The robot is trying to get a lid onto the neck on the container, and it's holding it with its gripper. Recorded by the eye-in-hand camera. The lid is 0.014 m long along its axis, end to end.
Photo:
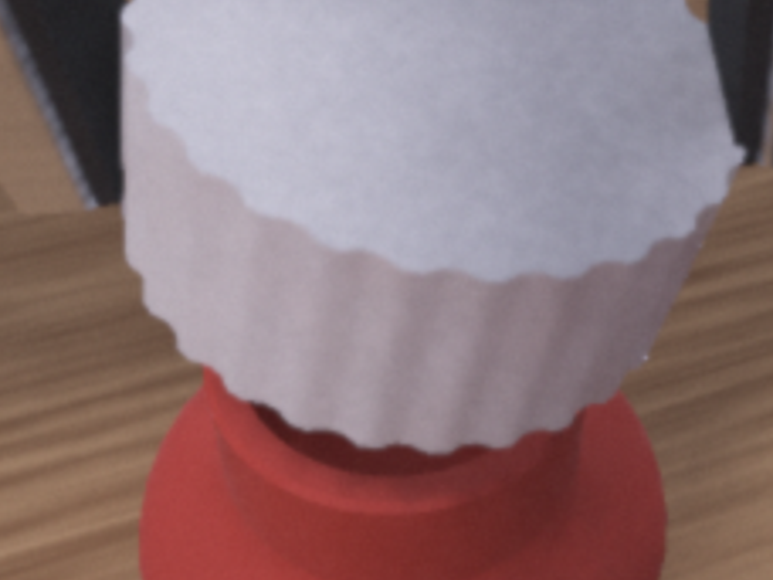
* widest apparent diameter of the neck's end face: 374 px
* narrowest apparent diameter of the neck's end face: 289 px
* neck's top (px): x=399, y=341

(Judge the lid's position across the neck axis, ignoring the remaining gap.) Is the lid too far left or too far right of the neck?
right

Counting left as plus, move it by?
0.9 mm
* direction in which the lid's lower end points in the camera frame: [-0.24, 0.66, 0.71]
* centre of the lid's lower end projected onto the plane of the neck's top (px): x=413, y=341

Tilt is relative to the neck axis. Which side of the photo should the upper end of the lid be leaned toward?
The left.
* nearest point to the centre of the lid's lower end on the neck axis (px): x=393, y=224
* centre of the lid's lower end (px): x=408, y=224
